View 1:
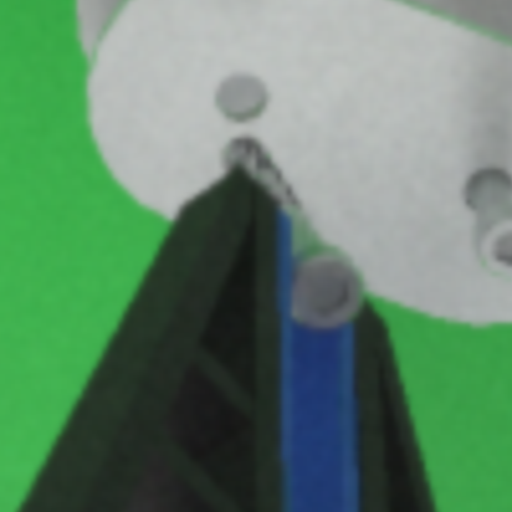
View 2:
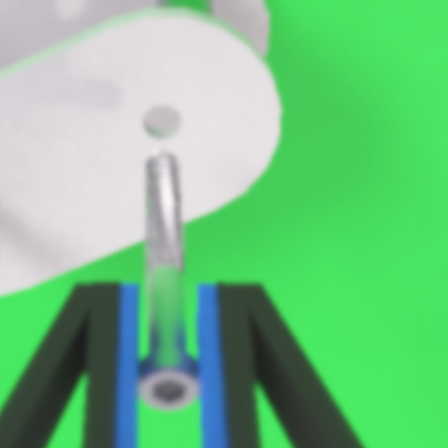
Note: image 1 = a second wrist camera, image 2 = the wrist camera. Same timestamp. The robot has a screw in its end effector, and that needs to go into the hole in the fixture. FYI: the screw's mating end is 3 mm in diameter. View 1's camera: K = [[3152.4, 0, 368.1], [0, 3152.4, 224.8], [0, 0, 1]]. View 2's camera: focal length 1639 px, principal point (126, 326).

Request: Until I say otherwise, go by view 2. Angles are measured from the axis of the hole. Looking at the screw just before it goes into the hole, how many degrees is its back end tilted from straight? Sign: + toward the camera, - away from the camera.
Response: -7°
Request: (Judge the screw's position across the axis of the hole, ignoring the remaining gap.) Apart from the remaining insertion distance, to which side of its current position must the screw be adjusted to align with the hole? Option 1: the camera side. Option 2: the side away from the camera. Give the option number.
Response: 2
